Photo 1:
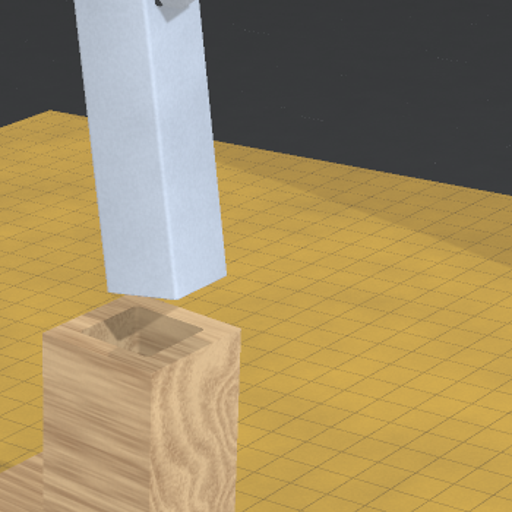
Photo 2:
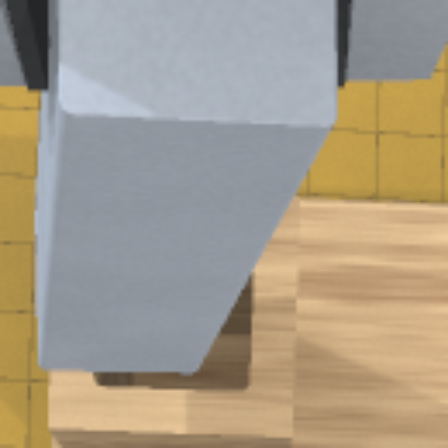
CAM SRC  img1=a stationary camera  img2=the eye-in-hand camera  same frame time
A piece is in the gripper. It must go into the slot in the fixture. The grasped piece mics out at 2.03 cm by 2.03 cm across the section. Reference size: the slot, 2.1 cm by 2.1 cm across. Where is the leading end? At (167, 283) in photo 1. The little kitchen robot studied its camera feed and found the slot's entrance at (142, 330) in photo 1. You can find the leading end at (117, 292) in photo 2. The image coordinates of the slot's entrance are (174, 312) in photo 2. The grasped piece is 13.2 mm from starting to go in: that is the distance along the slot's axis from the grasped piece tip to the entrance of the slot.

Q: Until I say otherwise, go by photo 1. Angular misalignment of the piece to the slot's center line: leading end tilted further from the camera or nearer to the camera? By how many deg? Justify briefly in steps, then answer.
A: If it were straight, the piece would be seen about 67° from end-on
It's seen about 74° from end-on
Its tail end leans 74 - 67 = 7° further from the camera, so its leading end points nearer to the camera
=> nearer, 7°
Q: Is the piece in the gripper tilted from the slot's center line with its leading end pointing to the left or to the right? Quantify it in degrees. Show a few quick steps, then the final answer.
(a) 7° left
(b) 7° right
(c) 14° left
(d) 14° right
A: Leading end at (167, 283)
50 mm back along its center line: (144, 70)
If it were straight, that would be at (171, 75)
The difference has a component of 27.4 px to the left
At about 4.49 px/mm, that's 27.4 / 4.49 = 6.1 mm
Its tail end leans asin(6.1 / 50) = 7° that way, so its leading end points to the right
=> b
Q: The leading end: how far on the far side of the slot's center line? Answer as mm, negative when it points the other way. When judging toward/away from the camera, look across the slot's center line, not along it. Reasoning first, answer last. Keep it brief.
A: Photo 1: leading end at (167, 283), slot at (142, 330)
Photo 2: leading end at (117, 292), slot at (174, 312)
Let g be the gap along the axis, d the offset away from photo 1's camera, and s the offset to the right in photo 1
s ≈ 5.7 mm
In photo 1 it looks 10.9 mm out along the axis: 0.91 g + 0.41 d = 10.9
In photo 2 it looks 4.0 mm out along the axis: 0.27 g - 0.88 d - 0.39 s = 4.0
Solving: g = 13.3 mm, d = -3.0 mm
=> -3.0
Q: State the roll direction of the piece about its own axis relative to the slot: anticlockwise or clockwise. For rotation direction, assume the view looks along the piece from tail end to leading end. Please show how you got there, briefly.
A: Across its leading end, its midline runs from (132, 280) to (203, 287)
Matched to the slot, that would run from (134, 279) to (201, 288)
So it's rolled about 3° anticlockwise
=> anticlockwise
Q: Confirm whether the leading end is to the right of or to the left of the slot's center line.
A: right
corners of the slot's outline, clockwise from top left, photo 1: (78, 332), (136, 305), (205, 329), (148, 357)
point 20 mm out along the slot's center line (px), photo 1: (143, 251)
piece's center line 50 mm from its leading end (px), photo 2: (153, 155)
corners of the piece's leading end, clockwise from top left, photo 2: (34, 209), (196, 215), (199, 373), (38, 370)
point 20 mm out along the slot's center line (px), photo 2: (163, 267)
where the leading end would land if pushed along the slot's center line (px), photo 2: (127, 320)
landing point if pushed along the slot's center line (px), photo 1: (166, 336)
